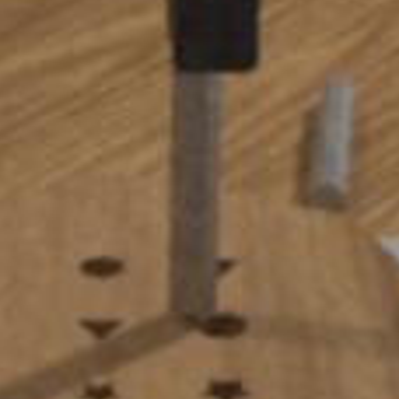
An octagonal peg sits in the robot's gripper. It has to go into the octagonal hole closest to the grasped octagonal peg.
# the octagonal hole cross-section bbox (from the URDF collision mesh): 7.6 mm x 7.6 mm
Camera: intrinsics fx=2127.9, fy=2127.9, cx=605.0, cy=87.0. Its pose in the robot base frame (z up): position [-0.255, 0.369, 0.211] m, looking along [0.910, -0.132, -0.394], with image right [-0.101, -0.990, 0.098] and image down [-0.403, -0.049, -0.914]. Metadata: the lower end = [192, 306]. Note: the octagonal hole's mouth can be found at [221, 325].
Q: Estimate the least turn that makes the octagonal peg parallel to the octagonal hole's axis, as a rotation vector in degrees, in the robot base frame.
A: [0, -2, 0]
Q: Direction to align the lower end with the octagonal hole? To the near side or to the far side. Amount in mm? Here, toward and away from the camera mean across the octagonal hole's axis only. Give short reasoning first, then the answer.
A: Lower end at [192, 306], octagonal hole at [221, 325]
Gap along the axis ≈ 1.8 mm
Pushed straight in, it lands at [191, 316]
Its miss has a component of 8.9 px to the far side
Scale that way ≈ 3.18 px/mm
Offset = 8.9 / 3.18 = 2.8 mm
Answer: 2.8 mm to the near side
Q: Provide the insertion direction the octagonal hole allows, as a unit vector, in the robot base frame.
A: [0.00, 0.00, -1.00]
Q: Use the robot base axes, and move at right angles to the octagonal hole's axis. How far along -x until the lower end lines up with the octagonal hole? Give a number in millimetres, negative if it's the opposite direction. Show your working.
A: Move right ≈ 4.7 mm, along [0.05, -1.00, 0.00]
Move to the far side ≈ -2.8 mm, along [1.00, 0.05, 0.00]
x: 4.7 × 0.05 + -2.8 × 1.0 = -2.6 mm
Answer: 2.6
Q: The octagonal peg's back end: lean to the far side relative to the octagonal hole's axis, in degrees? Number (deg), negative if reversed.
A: 2
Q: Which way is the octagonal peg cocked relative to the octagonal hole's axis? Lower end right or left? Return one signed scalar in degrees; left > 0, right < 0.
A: 0
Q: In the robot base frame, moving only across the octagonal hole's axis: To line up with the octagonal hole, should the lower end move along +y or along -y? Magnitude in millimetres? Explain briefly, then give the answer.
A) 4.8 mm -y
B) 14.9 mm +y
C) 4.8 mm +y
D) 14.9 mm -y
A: Move right ≈ 4.7 mm, along [0.05, -1.00, 0.00]
Move to the far side ≈ -2.8 mm, along [1.00, 0.05, 0.00]
y: 4.7 × -1.0 + -2.8 × 0.05 = -4.8 mm
Answer: A
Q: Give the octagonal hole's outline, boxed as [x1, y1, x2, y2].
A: [196, 313, 246, 337]
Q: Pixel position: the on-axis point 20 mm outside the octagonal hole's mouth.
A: [224, 212]
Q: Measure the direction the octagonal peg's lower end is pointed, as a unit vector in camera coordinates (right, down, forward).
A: [-0.09, 0.93, 0.36]
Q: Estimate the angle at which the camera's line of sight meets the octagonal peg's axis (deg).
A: 63
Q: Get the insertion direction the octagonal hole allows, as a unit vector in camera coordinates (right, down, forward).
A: [-0.10, 0.91, 0.39]
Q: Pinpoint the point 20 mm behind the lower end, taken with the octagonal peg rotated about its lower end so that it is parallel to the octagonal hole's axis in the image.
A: [194, 193]
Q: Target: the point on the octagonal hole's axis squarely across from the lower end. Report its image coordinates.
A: [221, 315]
